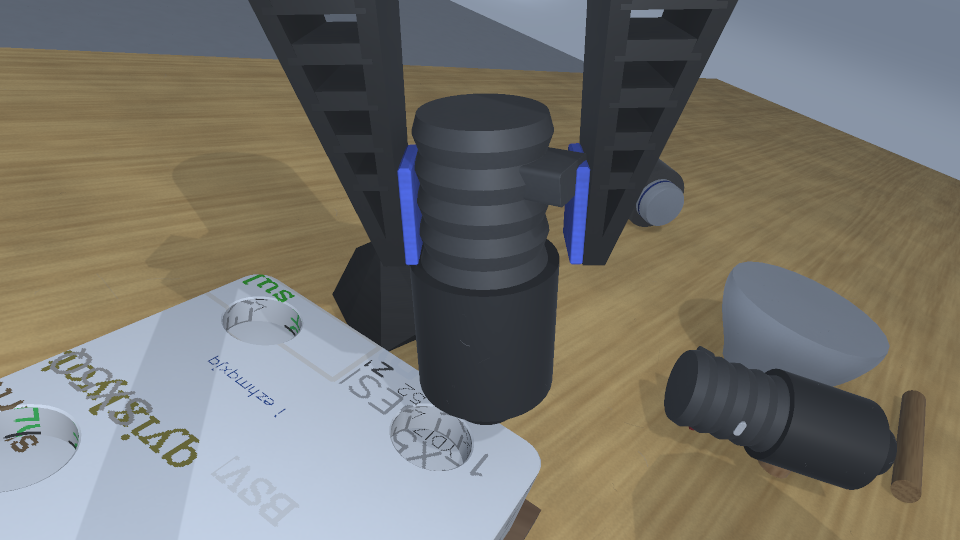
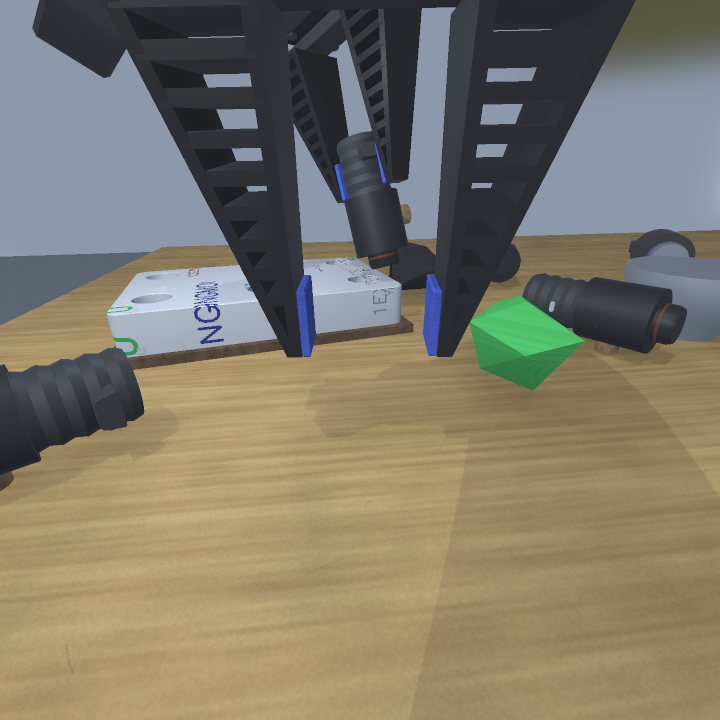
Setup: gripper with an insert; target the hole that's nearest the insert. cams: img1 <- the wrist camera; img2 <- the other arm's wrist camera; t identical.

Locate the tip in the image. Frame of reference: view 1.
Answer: [486, 400]
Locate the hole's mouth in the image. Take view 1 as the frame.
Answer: [432, 435]
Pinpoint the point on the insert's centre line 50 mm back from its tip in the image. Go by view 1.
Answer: [483, 211]
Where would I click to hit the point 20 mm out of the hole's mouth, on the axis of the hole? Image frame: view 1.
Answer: [454, 372]
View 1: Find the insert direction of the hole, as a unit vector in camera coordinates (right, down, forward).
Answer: [-0.28, 0.82, 0.49]
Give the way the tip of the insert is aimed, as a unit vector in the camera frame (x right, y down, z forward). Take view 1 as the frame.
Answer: [0.02, 0.86, 0.51]
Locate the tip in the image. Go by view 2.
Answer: [385, 266]
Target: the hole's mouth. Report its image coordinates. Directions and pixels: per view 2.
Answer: [364, 278]
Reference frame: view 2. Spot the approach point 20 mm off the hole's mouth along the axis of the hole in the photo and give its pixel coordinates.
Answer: [363, 244]
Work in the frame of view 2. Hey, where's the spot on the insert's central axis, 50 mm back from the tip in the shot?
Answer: [366, 178]
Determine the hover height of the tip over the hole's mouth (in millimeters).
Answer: 7.6 mm
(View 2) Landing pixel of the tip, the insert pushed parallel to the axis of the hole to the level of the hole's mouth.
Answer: [385, 279]
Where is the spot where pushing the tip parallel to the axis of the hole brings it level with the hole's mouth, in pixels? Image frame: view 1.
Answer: [477, 422]
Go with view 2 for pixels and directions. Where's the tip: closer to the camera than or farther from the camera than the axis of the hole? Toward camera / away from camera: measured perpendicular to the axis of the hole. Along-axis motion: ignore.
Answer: Closer
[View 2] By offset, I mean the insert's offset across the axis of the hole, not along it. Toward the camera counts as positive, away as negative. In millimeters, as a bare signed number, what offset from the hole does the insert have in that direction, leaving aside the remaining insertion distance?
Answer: 1.5
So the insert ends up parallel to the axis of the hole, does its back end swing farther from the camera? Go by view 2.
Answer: No
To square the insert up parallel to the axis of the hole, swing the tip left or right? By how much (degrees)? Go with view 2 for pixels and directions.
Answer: Left, 13°
